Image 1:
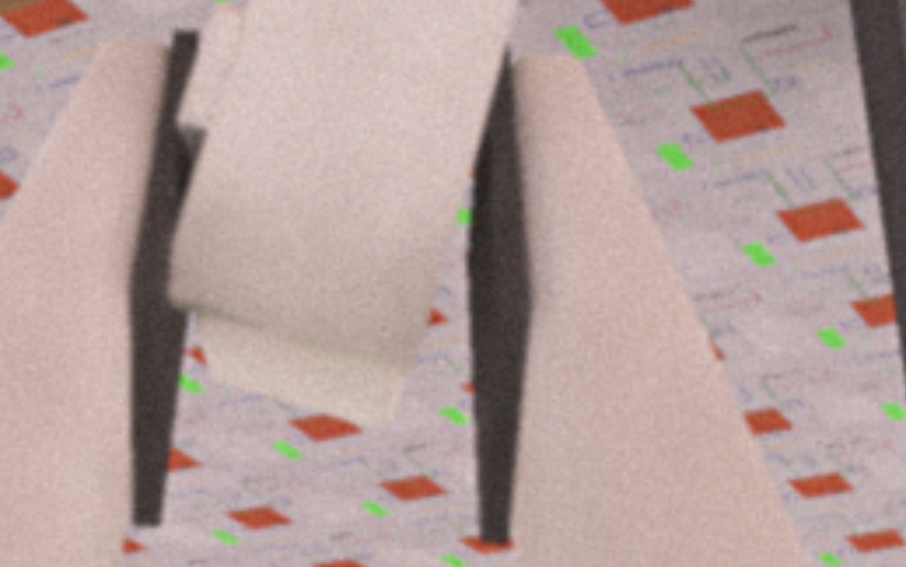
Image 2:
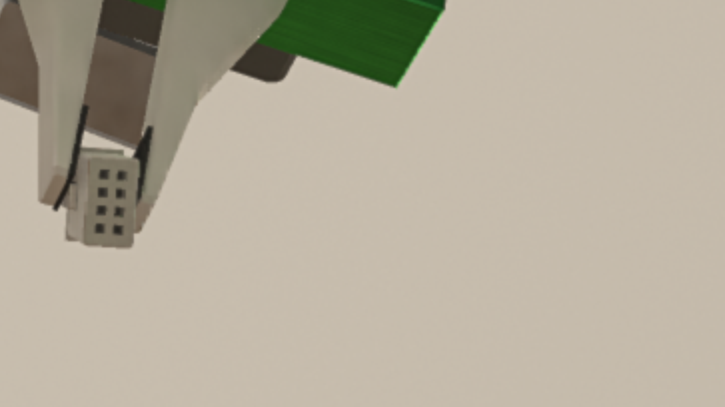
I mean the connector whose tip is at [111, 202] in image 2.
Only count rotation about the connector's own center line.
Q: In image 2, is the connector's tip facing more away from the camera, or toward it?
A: Toward
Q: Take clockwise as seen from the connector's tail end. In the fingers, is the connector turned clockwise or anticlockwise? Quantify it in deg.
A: 14 degrees clockwise
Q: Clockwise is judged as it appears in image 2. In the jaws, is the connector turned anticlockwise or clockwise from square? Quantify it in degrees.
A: 14 degrees anticlockwise
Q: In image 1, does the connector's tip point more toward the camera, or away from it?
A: Away
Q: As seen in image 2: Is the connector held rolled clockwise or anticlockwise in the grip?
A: Anticlockwise
